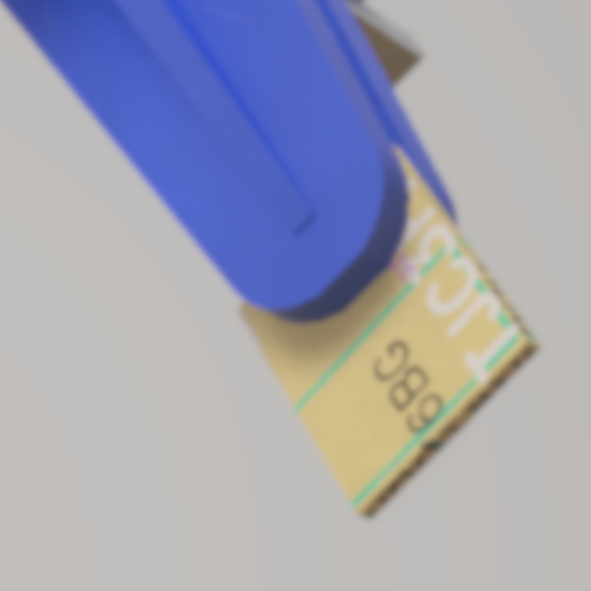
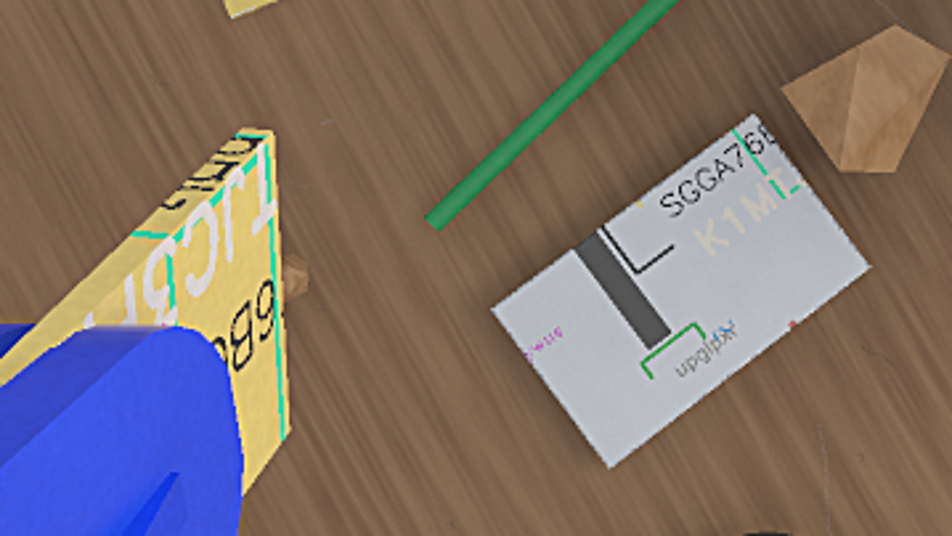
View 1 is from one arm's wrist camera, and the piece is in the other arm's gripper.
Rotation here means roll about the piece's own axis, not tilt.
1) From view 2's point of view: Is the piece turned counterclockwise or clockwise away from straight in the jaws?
Clockwise
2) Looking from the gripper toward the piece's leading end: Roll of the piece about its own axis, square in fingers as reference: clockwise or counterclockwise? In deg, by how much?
5 deg clockwise
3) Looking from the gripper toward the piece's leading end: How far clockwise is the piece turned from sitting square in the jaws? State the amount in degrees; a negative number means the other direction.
5
